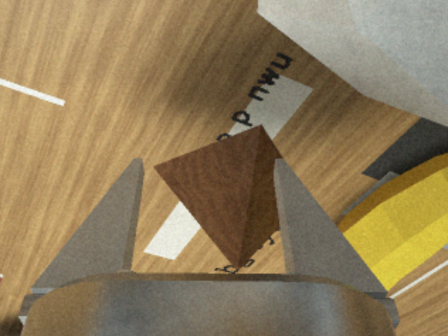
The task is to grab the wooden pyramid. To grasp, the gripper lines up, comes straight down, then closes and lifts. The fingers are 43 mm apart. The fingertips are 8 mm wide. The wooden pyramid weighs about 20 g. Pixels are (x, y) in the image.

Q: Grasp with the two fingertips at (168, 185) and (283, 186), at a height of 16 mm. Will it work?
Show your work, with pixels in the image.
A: Way in: clear.
The fingers overlap it by 9 mm from their tips.
They meet a corner or a slope.
That's too steep for friction to hold.
Answer: No
